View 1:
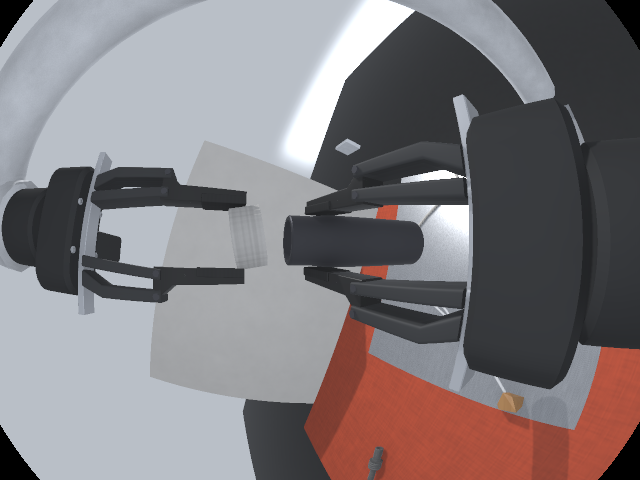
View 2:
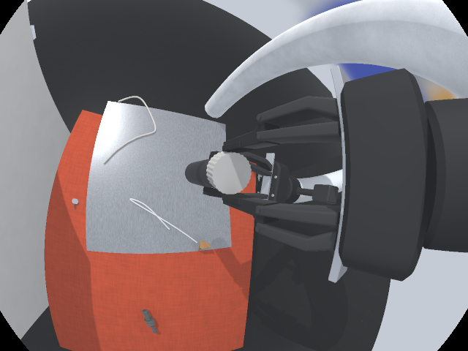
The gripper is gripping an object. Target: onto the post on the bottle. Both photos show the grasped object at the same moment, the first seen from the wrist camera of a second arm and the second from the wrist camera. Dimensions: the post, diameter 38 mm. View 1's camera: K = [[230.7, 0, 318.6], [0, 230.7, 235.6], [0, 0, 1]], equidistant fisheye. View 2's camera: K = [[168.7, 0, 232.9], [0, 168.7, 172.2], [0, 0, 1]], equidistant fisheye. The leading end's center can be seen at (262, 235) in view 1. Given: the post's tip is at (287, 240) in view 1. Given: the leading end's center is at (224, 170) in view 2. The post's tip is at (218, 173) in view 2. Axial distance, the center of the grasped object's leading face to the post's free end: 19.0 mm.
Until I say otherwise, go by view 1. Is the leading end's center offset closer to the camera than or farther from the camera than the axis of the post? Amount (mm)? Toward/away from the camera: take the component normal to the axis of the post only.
0.4 mm farther
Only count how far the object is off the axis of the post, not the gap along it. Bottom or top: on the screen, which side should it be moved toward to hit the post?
bottom
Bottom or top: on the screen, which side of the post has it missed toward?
top
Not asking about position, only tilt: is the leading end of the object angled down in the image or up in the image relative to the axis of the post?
up
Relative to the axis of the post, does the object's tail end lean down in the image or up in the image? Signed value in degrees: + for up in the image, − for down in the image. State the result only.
-10
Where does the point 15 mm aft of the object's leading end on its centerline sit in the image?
(242, 238)
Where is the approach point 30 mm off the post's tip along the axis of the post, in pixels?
(247, 239)
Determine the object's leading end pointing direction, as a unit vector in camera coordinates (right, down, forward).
[0.94, -0.15, 0.32]
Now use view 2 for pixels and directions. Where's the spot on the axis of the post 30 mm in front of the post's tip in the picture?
(228, 173)
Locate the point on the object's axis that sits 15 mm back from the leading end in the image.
(230, 172)
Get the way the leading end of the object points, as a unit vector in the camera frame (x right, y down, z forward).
[-0.42, -0.17, 0.89]
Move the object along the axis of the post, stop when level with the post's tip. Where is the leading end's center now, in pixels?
(218, 170)
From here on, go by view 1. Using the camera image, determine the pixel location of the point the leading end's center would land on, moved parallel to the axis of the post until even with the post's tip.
(287, 235)
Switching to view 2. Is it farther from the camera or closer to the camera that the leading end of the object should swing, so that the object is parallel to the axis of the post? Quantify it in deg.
2° closer
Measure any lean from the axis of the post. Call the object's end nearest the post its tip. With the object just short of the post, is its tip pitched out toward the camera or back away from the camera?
Back away from the camera
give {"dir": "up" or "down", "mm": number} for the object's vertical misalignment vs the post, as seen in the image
{"dir": "up", "mm": 3.5}
